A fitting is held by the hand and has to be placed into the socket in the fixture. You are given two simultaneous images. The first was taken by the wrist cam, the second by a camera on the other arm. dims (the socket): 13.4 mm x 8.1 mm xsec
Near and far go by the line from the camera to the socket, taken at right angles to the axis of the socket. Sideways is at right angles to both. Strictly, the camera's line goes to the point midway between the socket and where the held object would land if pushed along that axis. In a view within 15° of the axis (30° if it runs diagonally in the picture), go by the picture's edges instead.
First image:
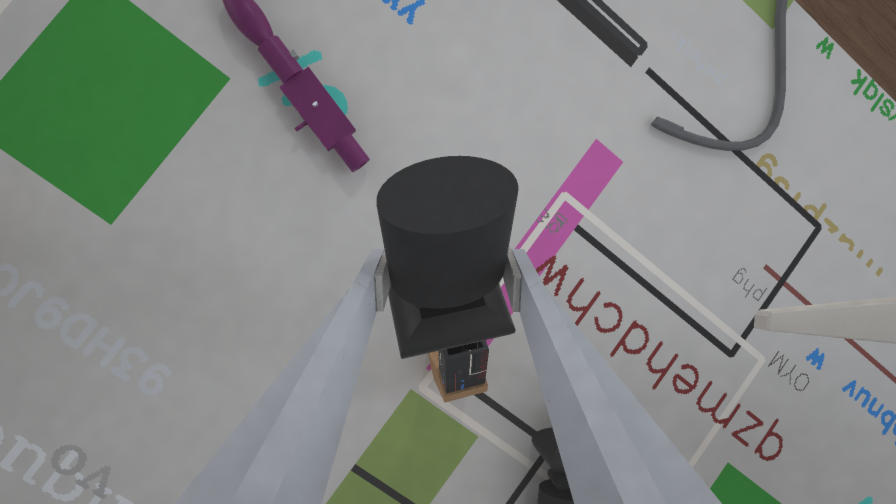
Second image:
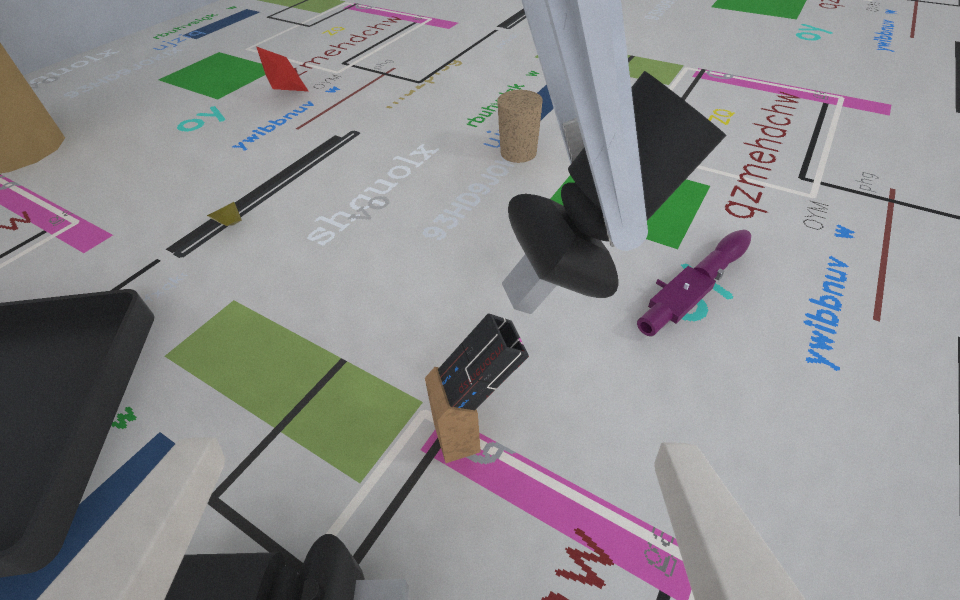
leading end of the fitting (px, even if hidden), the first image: (448, 338)
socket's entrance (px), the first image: (462, 341)
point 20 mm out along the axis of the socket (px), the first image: (463, 314)
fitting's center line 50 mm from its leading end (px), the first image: (448, 260)
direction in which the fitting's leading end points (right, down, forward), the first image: [0.00, 0.57, 0.82]
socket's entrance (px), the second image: (508, 333)
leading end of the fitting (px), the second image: (515, 298)
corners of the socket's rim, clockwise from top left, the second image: (494, 317), (510, 322), (524, 350), (507, 346)
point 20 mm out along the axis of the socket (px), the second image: (546, 294)
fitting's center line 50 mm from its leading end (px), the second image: (614, 183)
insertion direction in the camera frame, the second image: [-0.59, 0.68, 0.44]
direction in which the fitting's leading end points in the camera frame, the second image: [-0.56, 0.69, 0.46]
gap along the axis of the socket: 10.4 mm
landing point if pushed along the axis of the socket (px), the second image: (497, 318)
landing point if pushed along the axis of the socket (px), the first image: (448, 351)
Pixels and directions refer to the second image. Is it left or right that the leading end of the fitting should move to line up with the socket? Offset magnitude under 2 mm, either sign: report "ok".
right
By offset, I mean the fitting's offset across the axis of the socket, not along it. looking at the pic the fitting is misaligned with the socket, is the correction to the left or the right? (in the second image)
to the right
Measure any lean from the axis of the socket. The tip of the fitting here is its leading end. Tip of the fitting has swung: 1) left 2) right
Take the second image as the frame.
2
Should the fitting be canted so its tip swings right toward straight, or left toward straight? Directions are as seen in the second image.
Left
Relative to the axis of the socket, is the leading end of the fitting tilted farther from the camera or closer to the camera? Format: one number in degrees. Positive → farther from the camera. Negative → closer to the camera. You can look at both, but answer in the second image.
2
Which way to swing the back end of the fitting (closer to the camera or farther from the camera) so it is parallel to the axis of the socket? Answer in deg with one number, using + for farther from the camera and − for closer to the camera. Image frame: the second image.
2
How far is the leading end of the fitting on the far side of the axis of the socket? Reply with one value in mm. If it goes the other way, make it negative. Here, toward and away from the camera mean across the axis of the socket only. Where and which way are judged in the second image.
2.5
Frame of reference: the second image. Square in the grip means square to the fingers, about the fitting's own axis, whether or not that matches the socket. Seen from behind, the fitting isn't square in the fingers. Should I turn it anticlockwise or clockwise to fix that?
clockwise
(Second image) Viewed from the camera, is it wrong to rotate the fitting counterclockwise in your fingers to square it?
Yes
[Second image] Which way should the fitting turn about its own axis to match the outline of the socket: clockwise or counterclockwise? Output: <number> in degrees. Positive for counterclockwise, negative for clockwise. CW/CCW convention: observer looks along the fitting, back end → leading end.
2
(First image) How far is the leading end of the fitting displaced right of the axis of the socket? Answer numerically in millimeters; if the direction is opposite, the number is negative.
-5.5
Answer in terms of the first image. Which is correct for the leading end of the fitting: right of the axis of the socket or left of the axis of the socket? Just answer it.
left
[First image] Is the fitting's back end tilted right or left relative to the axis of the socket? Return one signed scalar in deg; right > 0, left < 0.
1
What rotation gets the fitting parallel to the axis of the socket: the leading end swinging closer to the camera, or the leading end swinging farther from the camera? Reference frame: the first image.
closer
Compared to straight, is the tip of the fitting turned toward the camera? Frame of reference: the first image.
No
